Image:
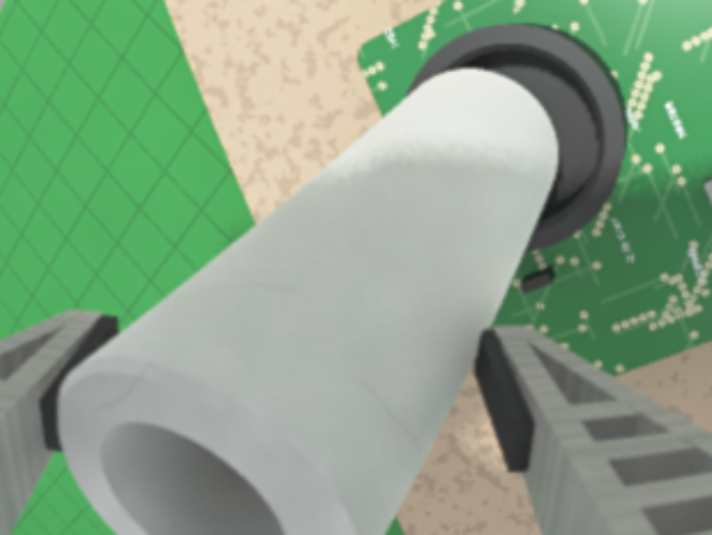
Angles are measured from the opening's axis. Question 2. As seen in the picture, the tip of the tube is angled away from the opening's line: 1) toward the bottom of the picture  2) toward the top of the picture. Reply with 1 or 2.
2
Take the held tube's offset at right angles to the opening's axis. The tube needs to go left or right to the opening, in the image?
Right
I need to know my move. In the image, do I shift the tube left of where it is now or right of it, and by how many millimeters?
Right of it, 4.2 mm
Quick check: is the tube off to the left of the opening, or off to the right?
It's off to the left.
